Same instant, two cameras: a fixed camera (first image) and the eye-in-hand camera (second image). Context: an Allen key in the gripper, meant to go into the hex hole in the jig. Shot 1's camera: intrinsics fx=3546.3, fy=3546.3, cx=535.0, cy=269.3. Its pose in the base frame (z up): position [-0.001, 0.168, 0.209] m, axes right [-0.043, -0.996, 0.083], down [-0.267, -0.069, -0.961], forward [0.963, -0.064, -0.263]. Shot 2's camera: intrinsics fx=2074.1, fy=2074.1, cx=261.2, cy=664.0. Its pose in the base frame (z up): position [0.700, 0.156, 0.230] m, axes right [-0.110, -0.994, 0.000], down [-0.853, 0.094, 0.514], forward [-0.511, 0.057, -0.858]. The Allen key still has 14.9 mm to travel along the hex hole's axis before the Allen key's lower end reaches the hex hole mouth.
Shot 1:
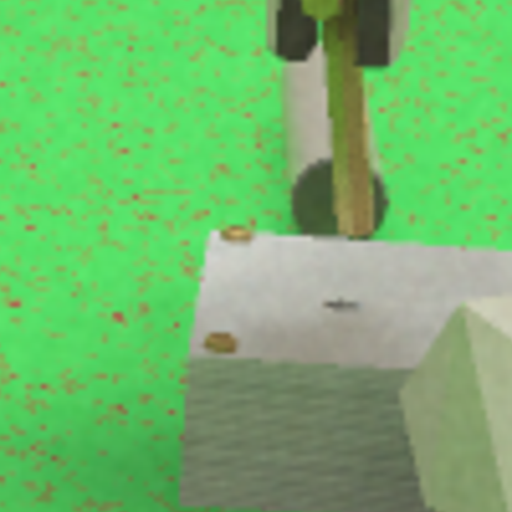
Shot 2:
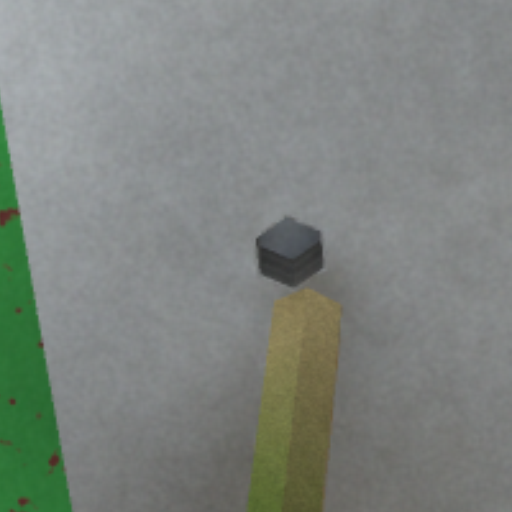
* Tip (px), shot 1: (356, 227)
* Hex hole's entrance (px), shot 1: (342, 304)
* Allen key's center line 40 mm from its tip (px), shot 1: (342, 39)
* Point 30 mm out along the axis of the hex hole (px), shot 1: (354, 146)
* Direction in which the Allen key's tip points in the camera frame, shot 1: [0.03, 0.82, 0.57]
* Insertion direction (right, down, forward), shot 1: [-0.08, 0.96, 0.26]
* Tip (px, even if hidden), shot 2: (308, 314)
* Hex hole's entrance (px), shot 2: (290, 254)
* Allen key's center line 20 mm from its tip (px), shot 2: (291, 462)
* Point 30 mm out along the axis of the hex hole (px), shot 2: (293, 369)
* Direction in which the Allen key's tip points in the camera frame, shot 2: [0.09, -0.77, 0.63]
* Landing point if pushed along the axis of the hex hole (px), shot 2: (305, 260)
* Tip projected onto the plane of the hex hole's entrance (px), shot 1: (350, 306)

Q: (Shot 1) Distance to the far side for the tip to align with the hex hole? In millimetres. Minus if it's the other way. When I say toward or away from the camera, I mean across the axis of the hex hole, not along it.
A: +0.8

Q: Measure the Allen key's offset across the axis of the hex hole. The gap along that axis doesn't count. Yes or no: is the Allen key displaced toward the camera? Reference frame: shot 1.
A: Yes

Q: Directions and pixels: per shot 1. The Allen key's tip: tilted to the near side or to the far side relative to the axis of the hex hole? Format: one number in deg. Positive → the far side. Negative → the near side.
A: +19

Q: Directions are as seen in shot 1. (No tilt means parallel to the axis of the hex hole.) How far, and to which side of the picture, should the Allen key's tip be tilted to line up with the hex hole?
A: 7° to the left

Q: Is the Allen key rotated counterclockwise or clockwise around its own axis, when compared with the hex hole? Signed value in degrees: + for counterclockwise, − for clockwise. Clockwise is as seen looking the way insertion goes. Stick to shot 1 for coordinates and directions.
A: -6

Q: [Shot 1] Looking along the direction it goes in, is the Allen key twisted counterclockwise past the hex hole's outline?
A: No.

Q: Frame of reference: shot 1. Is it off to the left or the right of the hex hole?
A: right

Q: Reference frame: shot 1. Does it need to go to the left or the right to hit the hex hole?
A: left
